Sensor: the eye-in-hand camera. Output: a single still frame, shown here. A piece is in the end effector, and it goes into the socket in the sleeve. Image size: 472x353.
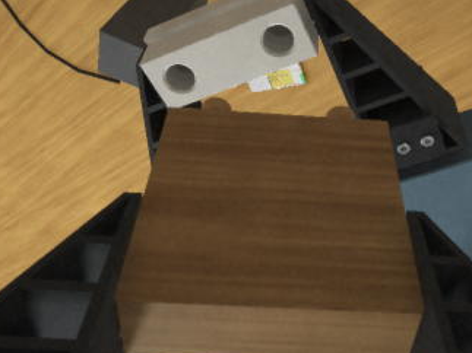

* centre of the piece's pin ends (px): x=279, y=112
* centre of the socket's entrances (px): x=227, y=60
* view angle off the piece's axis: 33°
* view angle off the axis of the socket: 29°
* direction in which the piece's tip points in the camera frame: [-0.02, -0.65, 0.76]
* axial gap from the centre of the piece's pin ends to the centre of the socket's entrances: 25.3 mm
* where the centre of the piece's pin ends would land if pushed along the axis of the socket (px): x=283, y=67

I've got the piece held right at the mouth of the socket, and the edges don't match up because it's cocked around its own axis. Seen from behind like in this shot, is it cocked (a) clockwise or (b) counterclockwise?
a

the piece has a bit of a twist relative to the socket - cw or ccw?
cw

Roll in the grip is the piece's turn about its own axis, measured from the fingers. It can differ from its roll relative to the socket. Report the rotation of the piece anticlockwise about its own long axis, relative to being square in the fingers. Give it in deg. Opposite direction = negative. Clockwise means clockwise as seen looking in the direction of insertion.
1

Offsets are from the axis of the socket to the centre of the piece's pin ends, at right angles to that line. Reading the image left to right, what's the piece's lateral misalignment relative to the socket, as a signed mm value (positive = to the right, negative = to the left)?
+16.6 mm

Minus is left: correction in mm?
-16.6 mm

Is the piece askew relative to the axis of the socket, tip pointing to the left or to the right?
left

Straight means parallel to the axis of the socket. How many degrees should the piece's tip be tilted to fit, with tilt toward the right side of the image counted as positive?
2°
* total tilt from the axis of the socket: 2°
